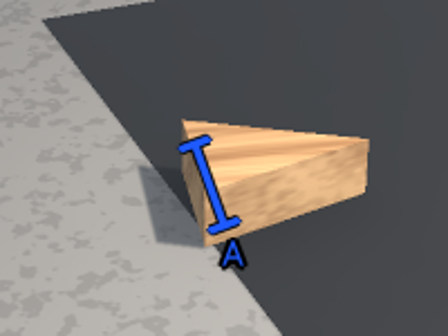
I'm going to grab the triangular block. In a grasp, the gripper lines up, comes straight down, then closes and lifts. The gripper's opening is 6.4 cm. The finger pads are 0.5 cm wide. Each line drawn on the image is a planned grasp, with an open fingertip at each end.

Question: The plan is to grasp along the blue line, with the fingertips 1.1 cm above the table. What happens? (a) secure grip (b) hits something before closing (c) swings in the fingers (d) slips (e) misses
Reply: a
